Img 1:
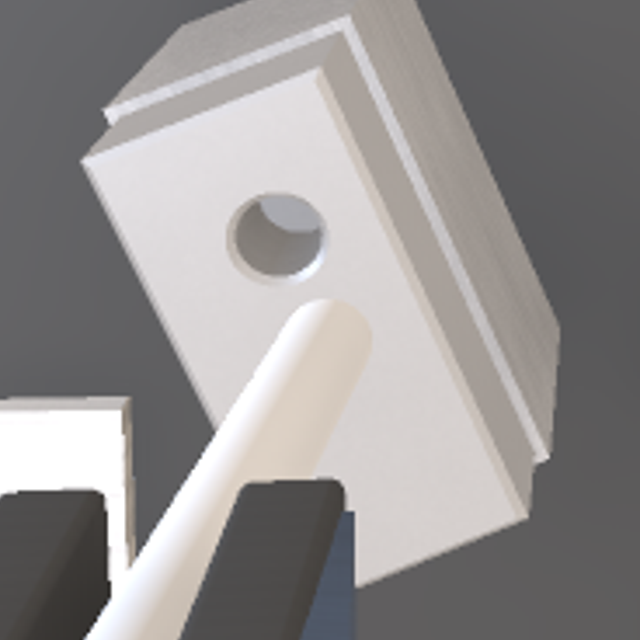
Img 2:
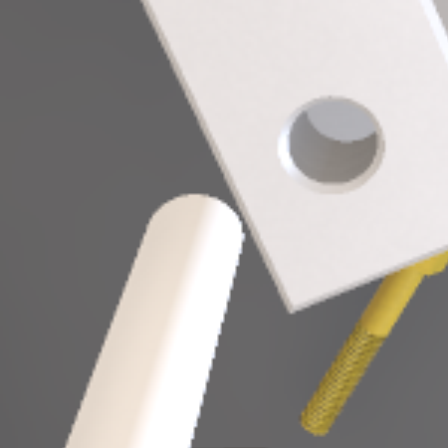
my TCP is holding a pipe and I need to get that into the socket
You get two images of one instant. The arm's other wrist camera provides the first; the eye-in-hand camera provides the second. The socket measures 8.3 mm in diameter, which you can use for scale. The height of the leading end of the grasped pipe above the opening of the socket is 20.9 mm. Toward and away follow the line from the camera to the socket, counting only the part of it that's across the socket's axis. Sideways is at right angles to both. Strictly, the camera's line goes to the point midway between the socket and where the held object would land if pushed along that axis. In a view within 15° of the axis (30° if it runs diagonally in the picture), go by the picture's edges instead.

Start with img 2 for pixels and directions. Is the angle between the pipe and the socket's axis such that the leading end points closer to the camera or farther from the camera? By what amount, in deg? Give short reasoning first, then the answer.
Leading end at (194,237)
20 mm back along its center line: (152,372)
If it were straight, that would be at (135,357)
The difference has a component of 9.0 px farther from the camera
At about 13.49 px/mm, that's 9.0 / 13.49 = 0.7 mm
Its rear end leans asin(0.7 / 20) = 2° that way, so its leading end points closer to the camera
=> closer, 2°
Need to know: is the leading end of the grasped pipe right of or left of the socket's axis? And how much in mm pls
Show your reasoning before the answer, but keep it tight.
Leading end at (194,237), socket at (332,145)
Gap along the axis ≈ 20.9 mm
Pushed straight in, it lands at (241,142)
Its miss has a component of 85.1 px left
Scale that way ≈ 10.92 px/mm
Offset = 85.1 / 10.92 = 7.8 mm
=> left, 7.8 mm
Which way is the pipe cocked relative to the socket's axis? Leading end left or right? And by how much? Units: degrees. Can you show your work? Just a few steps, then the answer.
Leading end at (194,237)
20 mm back along its center line: (152,372)
If it were straight, that would be at (135,357)
The difference has a component of 21.1 px right
At about 14.63 px/mm, that's 21.1 / 14.63 = 1.4 mm
Its rear end leans asin(1.4 / 20) = 4° that way, so its leading end points left
=> left, 4°
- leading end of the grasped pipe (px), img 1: (328,341)
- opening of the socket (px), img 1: (277,239)
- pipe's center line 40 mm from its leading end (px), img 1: (180,604)
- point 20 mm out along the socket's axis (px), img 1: (230,334)
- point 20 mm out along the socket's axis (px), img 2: (300,235)
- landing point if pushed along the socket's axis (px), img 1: (364,242)
